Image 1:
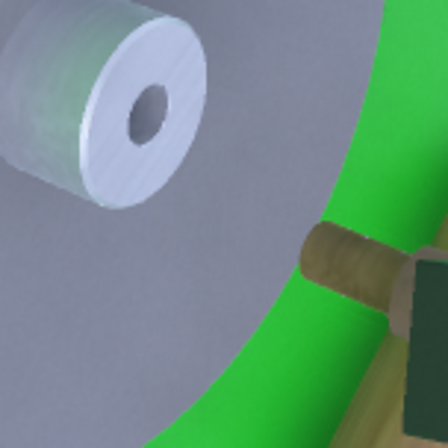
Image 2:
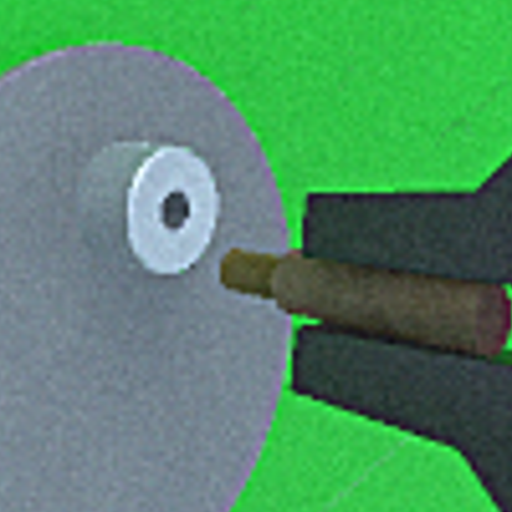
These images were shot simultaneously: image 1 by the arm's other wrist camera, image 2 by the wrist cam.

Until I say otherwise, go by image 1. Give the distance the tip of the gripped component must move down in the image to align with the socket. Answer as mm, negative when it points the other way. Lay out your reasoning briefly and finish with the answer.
Tip at (316, 249), socket at (149, 115)
Gap along the axis ≈ 14.0 mm
Pushed straight in, it lands at (163, 184)
Its miss has a component of 58.3 px down in the image
Scale that way ≈ 13.38 px/mm
Offset = 58.3 / 13.38 = 4.4 mm
Answer: -4.4
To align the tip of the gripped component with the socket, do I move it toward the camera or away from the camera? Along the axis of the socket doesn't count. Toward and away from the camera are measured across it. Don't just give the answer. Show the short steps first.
Image 1: tip at (316, 249), socket at (149, 115)
Image 2: tip at (232, 269), socket at (175, 210)
Let g be the gap along the axis, d the offset away from image 1's camera, and s the offset downward in image 1
s ≈ 4.4 mm
In image 1 it looks 14.7 mm out along the axis: 0.84 g + 0.54 d - 0.01 s = 14.7
In image 2 it looks 5.2 mm across the axis (down is positive): 1.0 d - 0.08 s = 5.2
Solving: g = 14.0 mm, d = 5.6 mm
Answer: toward
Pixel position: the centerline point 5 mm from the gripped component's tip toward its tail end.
(374, 274)
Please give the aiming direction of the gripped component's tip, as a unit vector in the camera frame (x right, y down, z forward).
[-0.78, -0.25, 0.58]
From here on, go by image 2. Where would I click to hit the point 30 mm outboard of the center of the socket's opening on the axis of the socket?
(392, 244)
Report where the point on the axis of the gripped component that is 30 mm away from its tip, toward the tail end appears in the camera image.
(486, 318)
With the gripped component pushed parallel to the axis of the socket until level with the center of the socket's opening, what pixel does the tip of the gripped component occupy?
(140, 251)
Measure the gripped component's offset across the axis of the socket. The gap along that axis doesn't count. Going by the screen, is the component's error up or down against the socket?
The error is down on the screen.
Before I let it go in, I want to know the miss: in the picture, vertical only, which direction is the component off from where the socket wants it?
Down
